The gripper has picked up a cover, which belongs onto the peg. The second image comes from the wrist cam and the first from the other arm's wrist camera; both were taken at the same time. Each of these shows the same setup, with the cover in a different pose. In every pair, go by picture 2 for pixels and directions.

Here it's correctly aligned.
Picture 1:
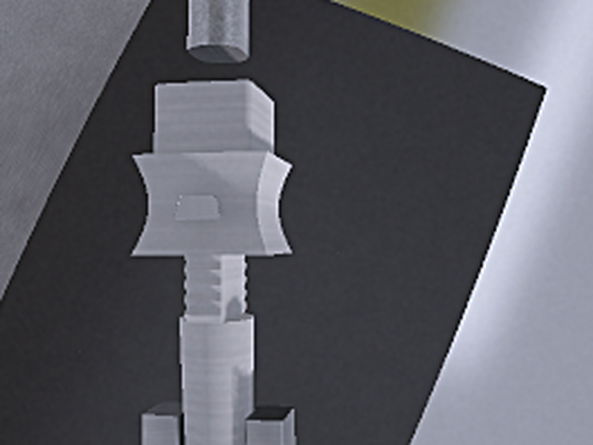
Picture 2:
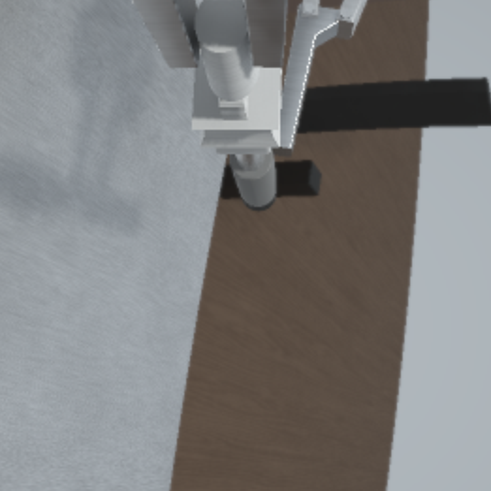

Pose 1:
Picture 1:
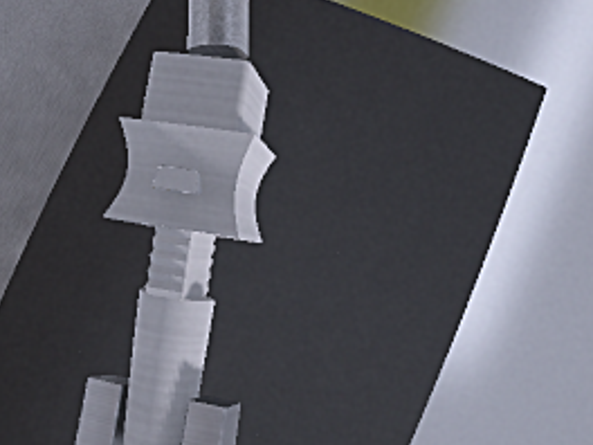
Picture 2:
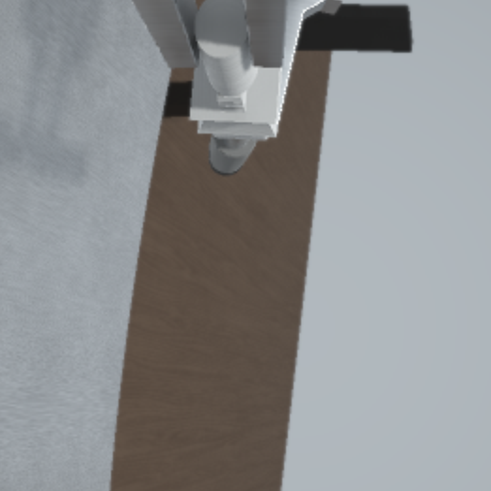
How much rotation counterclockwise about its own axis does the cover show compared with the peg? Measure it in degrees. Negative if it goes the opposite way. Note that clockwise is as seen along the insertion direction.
-2
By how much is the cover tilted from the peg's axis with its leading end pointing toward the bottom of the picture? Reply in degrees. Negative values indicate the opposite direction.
3
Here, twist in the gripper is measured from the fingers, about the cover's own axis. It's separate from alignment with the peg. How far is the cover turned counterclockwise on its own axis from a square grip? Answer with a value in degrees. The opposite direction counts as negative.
-3
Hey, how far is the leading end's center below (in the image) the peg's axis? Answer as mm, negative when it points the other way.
-2
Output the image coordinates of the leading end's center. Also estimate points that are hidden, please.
[243, 105]

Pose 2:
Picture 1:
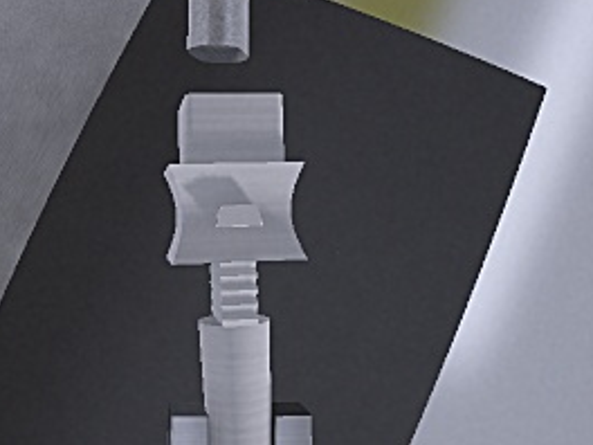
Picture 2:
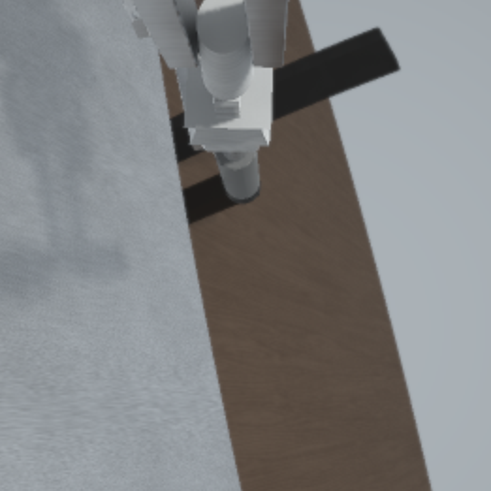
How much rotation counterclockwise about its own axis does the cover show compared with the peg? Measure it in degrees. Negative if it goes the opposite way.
-20
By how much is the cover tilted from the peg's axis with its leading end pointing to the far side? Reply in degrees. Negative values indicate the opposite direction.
2
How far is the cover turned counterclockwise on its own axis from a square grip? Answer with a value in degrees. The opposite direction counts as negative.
0
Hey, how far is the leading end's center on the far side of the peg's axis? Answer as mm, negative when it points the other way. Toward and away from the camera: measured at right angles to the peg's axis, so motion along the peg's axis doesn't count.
-4
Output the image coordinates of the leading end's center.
[232, 117]
